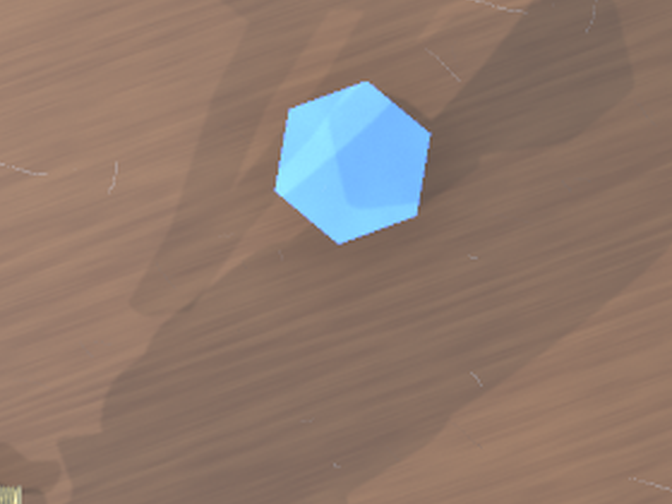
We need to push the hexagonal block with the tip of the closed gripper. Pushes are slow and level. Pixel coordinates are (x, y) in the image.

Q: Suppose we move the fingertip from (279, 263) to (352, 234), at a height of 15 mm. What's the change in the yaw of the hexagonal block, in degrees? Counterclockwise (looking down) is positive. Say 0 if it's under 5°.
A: 30
